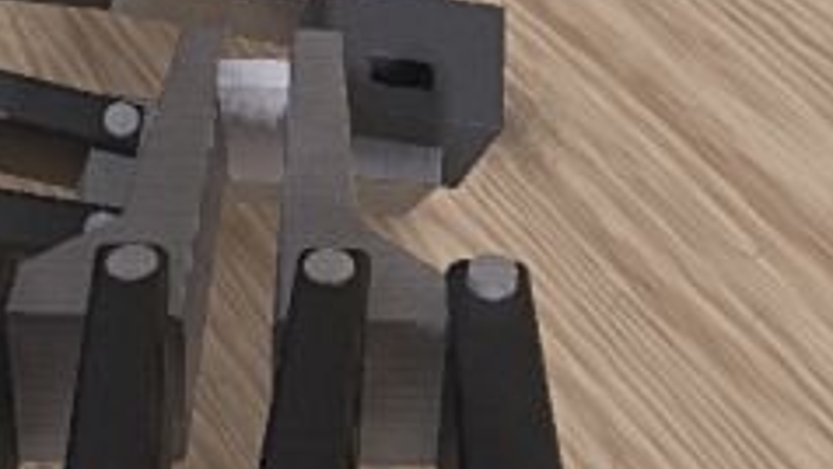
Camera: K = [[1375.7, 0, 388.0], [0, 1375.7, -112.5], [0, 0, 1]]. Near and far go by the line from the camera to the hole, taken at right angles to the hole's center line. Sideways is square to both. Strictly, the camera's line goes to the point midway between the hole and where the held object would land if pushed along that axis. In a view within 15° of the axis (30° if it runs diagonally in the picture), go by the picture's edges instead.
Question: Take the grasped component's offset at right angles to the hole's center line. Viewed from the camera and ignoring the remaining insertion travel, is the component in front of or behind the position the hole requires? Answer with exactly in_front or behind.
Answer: in_front

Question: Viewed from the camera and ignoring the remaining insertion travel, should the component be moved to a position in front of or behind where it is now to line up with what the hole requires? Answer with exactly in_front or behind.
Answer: behind

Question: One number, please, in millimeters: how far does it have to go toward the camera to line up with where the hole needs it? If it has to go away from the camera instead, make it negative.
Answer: -21.4 mm

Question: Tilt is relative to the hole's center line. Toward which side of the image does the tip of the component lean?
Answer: Right

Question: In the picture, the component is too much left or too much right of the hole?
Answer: Too much left

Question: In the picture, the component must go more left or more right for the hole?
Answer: More right

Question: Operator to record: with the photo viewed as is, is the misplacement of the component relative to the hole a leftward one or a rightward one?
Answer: Leftward
